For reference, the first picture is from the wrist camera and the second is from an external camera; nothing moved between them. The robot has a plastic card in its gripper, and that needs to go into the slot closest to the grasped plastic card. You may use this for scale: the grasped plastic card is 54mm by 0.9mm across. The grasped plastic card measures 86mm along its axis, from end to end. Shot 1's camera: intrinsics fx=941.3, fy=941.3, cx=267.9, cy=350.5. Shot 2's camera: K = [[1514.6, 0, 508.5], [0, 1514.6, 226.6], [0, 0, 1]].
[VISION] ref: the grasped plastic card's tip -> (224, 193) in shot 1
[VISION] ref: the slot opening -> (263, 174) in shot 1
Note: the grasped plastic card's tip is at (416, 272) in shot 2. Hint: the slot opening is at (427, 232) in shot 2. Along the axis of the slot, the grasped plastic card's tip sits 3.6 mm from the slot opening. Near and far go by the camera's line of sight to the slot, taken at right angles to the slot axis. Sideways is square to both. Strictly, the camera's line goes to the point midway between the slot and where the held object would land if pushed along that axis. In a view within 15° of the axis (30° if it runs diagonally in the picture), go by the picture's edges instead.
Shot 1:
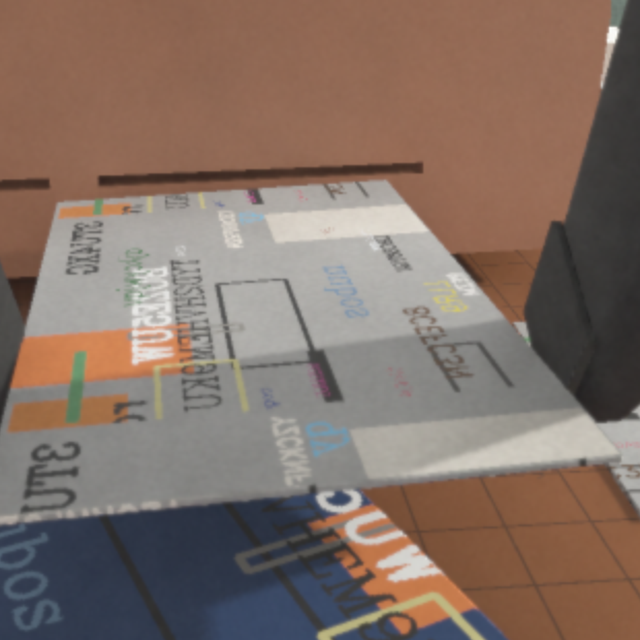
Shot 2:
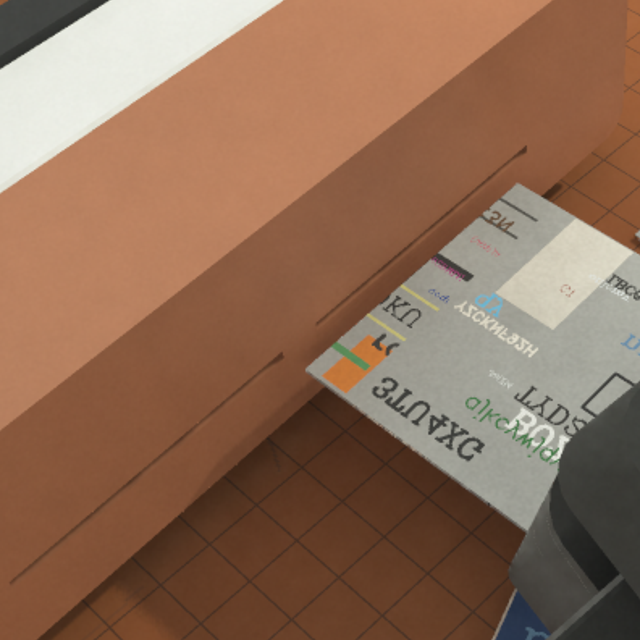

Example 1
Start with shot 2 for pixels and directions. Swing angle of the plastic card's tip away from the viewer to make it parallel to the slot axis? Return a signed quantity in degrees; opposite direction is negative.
0
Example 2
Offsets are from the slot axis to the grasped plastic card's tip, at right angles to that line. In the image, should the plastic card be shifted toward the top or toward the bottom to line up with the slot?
Toward the top
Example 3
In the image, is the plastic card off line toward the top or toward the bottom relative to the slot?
Toward the bottom
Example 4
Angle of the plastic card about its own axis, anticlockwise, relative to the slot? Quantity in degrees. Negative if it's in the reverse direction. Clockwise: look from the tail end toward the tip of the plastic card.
1
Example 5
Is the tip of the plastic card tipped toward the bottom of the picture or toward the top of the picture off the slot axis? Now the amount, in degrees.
0 degrees
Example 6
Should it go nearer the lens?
No
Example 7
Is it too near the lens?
Yes
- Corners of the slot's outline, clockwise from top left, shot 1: (100, 175), (420, 162), (419, 173), (101, 187)
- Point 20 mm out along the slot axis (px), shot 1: (281, 211)
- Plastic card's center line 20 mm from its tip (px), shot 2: (503, 329)
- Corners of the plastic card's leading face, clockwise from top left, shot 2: (310, 363), (512, 186), (512, 190), (311, 366)
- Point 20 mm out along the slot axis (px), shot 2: (514, 287)
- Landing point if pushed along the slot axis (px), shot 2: (401, 262)
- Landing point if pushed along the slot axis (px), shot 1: (222, 186)
